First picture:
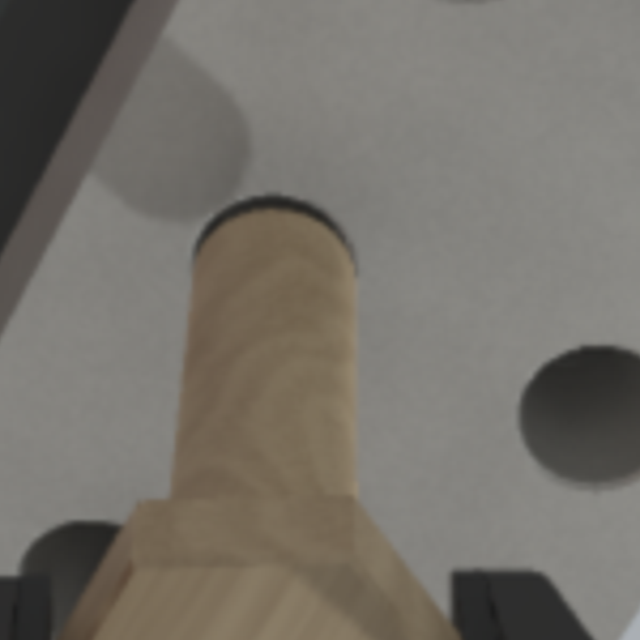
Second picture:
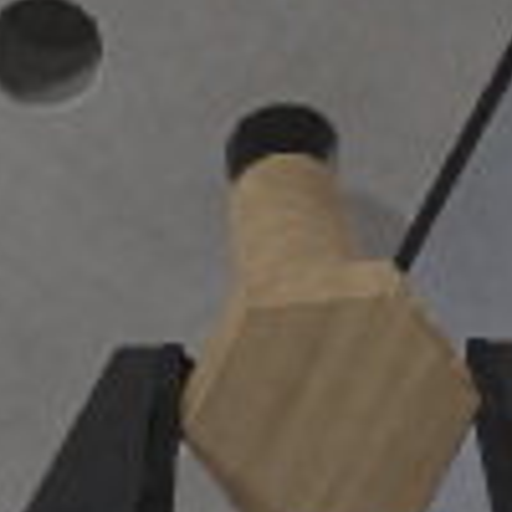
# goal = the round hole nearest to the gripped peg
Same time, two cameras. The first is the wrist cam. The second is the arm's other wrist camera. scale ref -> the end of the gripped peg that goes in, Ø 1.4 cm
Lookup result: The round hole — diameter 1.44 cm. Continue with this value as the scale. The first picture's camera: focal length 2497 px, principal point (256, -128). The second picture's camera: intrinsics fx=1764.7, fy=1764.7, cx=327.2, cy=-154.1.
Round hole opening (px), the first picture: (271, 270)
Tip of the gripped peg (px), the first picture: (273, 281)
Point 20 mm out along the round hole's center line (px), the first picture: (272, 385)
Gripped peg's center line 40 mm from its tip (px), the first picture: (259, 575)
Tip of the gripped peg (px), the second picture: (286, 207)
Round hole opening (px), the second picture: (285, 158)
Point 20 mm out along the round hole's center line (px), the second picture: (292, 226)
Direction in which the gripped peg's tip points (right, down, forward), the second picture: [-0.10, -0.16, 0.98]
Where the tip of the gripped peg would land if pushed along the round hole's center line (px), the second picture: (284, 181)
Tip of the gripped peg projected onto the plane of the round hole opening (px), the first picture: (273, 239)
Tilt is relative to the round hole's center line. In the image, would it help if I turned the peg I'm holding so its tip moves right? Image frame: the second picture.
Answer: Yes
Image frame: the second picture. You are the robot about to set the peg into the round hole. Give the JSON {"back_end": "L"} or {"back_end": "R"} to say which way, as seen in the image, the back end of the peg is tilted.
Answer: {"back_end": "R"}
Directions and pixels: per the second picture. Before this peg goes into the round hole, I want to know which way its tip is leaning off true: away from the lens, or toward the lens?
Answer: Away from the lens
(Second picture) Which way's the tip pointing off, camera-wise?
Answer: Away from the camera.
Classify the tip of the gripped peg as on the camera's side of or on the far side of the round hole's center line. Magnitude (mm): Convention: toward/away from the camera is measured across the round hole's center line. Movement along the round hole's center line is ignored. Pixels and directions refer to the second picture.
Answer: Far side, 3.0 mm
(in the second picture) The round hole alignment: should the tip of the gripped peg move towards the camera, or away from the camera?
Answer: Towards
